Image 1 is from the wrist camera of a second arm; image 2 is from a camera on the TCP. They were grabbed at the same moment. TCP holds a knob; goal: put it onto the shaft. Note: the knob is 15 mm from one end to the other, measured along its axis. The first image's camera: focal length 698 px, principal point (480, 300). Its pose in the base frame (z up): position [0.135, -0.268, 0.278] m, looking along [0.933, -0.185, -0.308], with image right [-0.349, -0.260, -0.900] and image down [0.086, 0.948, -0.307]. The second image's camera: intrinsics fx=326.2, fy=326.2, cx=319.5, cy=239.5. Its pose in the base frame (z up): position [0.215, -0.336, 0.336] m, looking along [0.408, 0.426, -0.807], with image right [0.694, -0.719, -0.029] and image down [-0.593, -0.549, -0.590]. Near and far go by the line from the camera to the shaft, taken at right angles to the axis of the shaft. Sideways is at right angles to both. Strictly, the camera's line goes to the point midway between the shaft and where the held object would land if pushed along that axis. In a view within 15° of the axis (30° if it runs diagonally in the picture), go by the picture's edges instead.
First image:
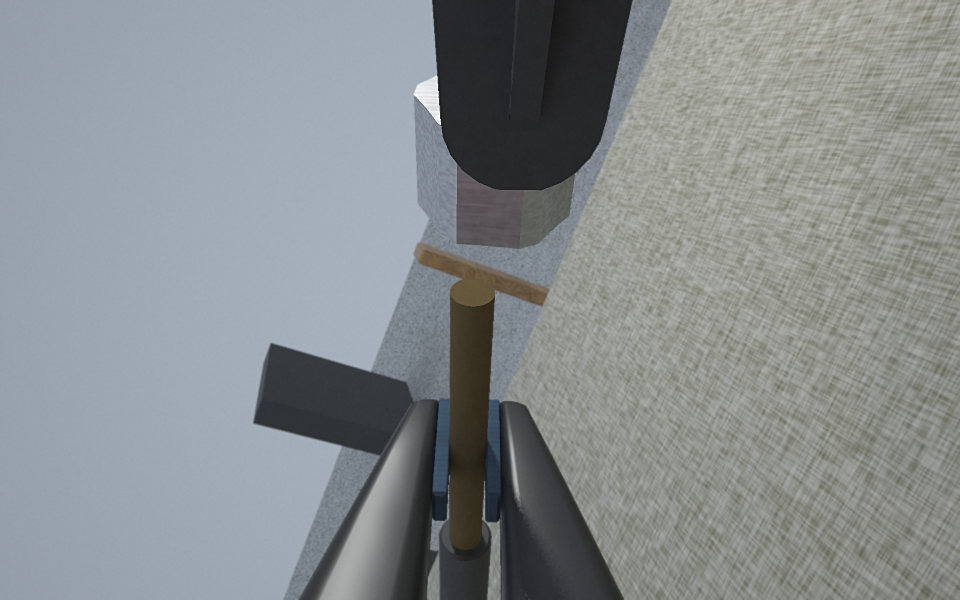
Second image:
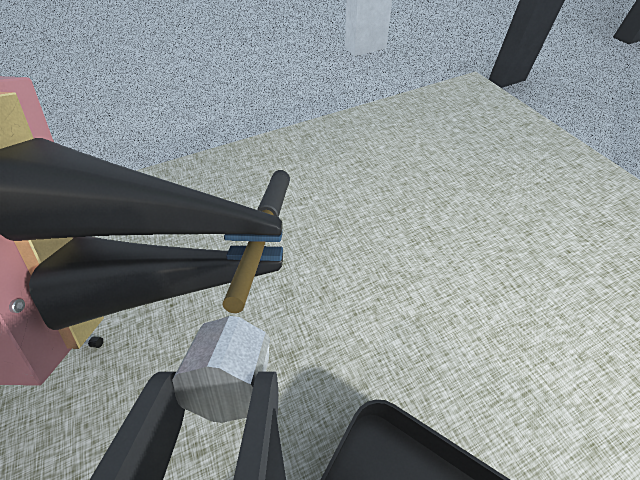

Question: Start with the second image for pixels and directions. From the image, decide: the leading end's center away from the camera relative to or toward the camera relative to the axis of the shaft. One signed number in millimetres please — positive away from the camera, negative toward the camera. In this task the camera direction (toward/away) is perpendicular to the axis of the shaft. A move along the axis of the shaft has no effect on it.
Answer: 1.3

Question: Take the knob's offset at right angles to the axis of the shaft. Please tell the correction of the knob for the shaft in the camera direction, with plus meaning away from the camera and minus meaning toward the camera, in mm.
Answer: -1.3 mm

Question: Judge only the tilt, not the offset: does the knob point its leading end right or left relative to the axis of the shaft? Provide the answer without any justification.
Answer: Right

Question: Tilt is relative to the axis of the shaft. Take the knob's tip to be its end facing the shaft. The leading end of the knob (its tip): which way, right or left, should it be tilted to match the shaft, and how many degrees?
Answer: Left, 2°
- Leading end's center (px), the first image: (493, 205)
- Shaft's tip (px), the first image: (472, 291)
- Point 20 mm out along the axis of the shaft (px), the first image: (476, 162)
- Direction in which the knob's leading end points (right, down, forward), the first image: [-0.03, 0.75, 0.66]
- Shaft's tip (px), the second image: (233, 305)
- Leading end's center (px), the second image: (235, 343)
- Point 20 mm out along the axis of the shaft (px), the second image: (212, 361)
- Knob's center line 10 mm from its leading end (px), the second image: (222, 375)
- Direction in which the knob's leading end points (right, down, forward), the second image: [0.07, -0.50, 0.87]
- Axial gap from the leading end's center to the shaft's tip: 12.0 mm
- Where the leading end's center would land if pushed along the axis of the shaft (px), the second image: (245, 312)
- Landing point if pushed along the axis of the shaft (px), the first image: (490, 278)

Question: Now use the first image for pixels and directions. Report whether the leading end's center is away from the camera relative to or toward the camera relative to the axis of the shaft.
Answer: Away
